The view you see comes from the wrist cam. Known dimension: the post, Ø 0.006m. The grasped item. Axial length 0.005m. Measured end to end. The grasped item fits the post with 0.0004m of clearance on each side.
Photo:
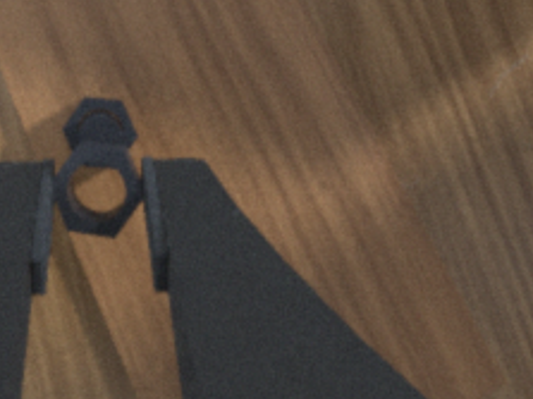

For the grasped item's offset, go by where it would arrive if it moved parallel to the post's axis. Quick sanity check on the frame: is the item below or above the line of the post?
Below
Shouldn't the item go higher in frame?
Yes
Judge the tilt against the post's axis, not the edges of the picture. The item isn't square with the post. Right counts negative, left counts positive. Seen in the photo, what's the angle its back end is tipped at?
6°
